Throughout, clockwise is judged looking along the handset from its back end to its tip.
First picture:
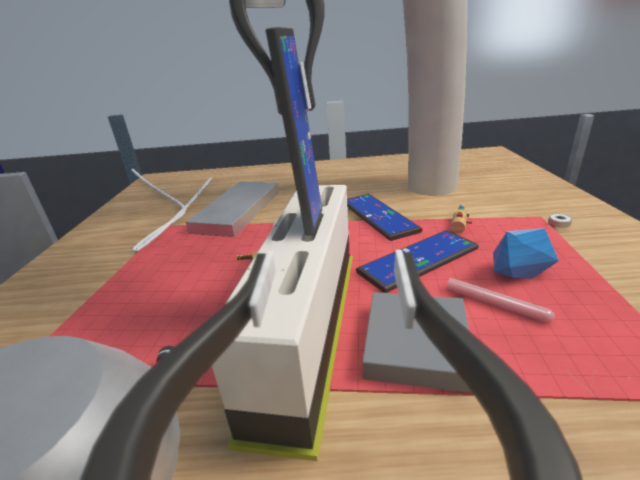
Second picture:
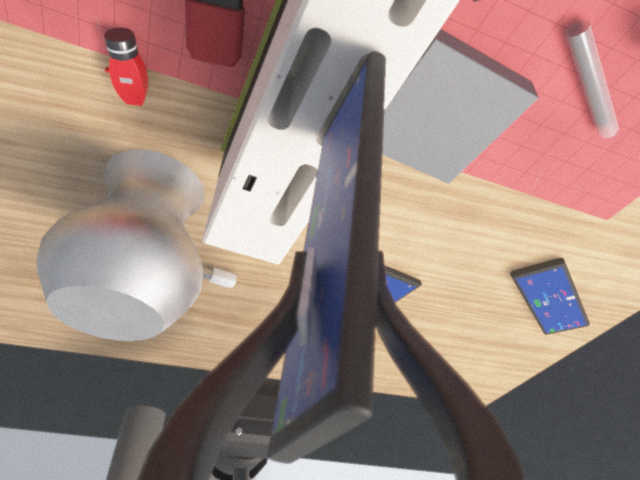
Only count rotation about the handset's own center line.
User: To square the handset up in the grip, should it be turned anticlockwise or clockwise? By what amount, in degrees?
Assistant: 27 degrees anticlockwise
